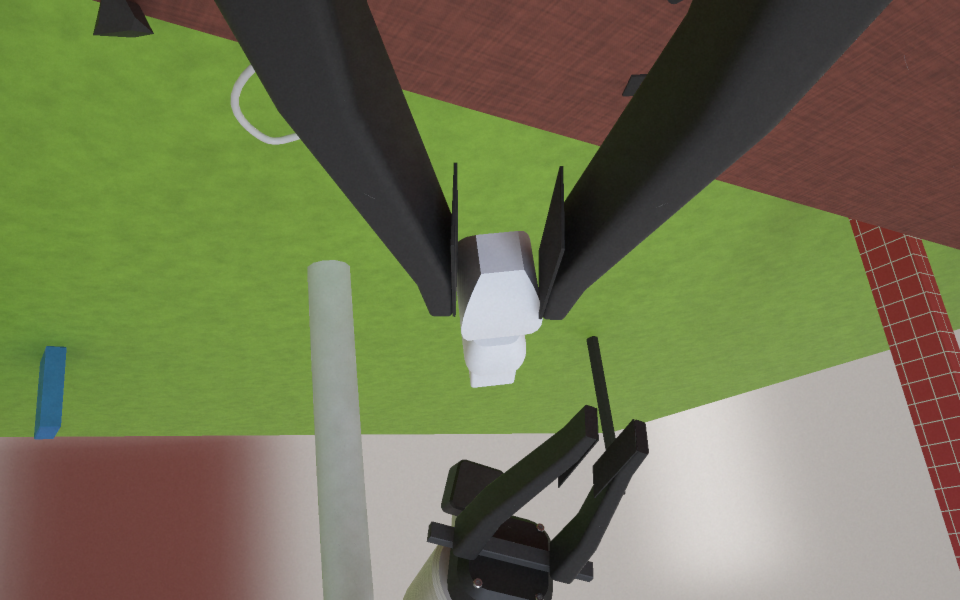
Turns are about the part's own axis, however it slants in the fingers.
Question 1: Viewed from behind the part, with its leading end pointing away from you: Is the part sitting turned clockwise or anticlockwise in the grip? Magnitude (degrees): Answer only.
anticlockwise, 8°
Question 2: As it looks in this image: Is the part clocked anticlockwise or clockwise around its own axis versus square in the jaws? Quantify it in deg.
anticlockwise, 8°
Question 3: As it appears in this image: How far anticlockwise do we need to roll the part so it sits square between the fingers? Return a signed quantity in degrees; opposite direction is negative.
-8
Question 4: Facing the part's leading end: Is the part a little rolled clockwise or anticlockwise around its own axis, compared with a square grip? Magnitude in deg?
clockwise, 8°
